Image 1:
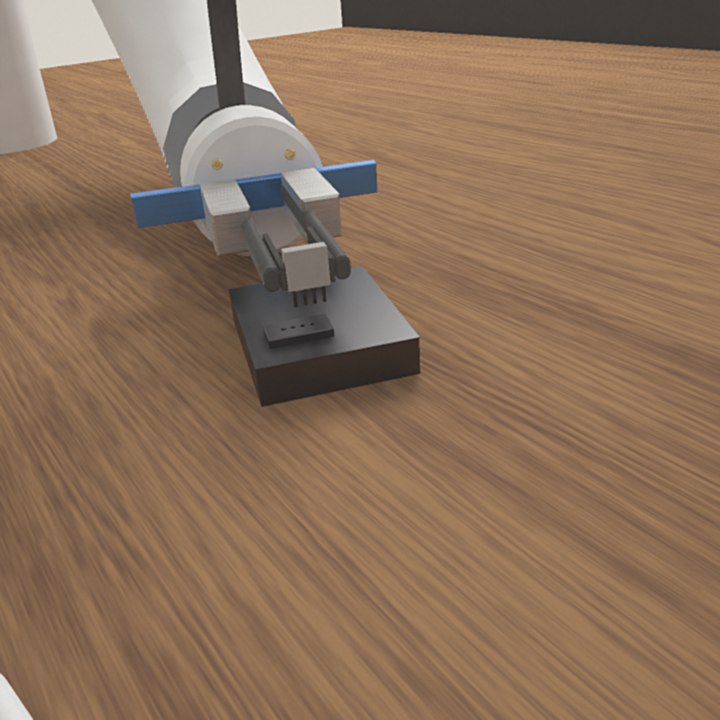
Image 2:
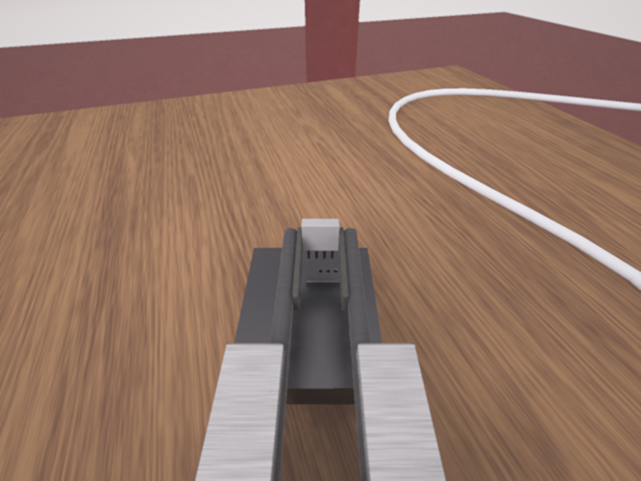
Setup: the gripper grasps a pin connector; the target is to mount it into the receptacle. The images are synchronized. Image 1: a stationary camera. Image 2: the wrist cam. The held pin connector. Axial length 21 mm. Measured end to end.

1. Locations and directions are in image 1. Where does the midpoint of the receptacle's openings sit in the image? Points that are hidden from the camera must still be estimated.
[297, 326]

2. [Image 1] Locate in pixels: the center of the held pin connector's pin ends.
[310, 304]

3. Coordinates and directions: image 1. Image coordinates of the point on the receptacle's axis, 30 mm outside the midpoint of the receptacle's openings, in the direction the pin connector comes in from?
[288, 247]

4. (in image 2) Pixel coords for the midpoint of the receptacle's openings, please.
[331, 270]

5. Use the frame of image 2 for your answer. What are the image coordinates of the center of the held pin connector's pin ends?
[320, 257]

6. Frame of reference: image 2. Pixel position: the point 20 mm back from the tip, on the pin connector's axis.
[320, 224]

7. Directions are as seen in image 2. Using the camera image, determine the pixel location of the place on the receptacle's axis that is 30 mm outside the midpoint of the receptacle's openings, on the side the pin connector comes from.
[333, 221]

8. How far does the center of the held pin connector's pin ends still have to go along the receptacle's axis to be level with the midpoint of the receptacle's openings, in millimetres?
8.1 mm

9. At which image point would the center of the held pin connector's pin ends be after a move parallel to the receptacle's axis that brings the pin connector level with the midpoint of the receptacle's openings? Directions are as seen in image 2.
[320, 269]

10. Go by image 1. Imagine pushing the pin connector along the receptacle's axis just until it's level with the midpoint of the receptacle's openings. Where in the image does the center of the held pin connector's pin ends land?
[312, 324]

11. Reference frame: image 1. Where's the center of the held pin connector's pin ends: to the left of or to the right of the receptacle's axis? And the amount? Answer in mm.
Right, 5.4 mm

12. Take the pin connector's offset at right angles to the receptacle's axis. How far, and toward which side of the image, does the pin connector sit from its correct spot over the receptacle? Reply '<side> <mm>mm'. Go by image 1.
right 5.4mm
